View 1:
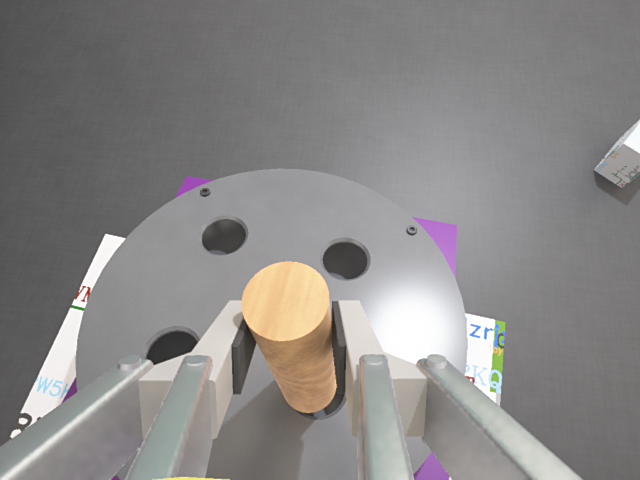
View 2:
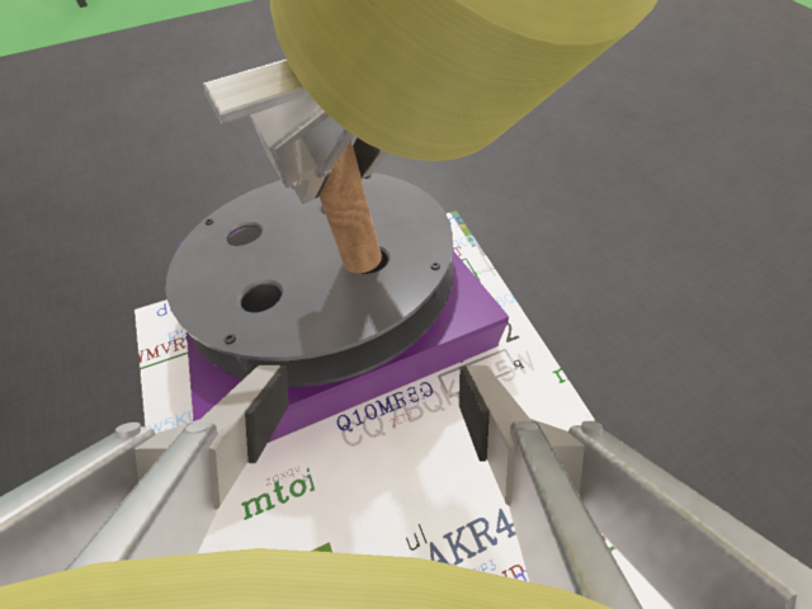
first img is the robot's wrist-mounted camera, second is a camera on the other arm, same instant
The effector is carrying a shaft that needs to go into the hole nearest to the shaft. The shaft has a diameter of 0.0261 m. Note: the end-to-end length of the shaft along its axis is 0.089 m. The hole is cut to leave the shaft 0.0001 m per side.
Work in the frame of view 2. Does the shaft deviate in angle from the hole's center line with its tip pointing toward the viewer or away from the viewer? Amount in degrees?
1° away

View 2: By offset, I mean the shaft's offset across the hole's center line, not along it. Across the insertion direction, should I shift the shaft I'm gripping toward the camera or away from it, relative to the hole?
I should shift it away from the camera.

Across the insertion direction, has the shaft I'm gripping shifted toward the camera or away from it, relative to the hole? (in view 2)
It has shifted toward the camera.
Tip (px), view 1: [309, 383]
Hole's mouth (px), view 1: [317, 386]
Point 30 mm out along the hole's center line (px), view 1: [319, 367]
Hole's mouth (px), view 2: [368, 259]
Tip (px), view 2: [362, 259]
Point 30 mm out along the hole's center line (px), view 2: [361, 222]
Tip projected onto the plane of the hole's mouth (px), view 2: [362, 260]
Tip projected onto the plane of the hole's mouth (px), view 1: [309, 384]
